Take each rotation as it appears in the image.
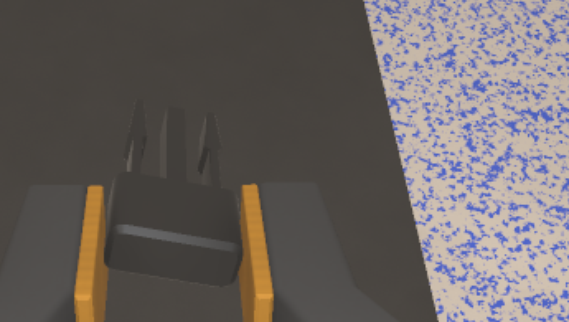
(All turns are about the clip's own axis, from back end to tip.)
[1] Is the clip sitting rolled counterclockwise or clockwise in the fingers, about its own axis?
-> clockwise

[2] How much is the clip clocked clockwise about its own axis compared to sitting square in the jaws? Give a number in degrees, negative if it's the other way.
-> 13
